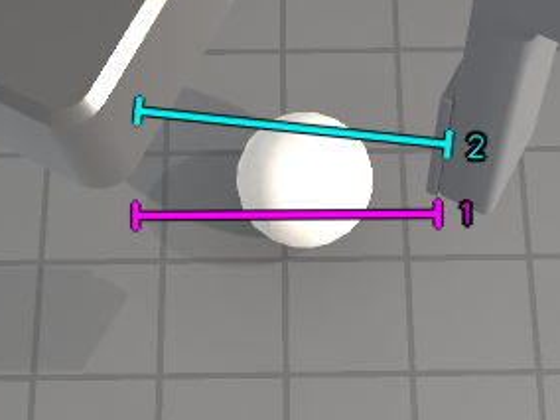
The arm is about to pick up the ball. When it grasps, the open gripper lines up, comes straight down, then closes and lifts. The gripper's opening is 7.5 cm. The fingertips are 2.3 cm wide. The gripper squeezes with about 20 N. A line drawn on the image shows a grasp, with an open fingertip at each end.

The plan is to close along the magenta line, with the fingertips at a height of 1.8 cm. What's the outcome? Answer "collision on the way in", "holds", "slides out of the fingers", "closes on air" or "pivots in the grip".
holds
